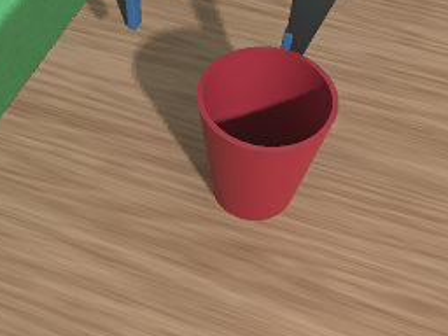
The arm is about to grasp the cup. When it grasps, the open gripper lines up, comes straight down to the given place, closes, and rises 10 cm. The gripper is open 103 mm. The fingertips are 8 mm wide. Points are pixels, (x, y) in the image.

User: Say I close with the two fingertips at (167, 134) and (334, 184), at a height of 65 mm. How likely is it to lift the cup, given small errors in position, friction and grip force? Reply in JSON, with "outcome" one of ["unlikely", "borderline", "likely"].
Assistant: {"outcome": "borderline"}
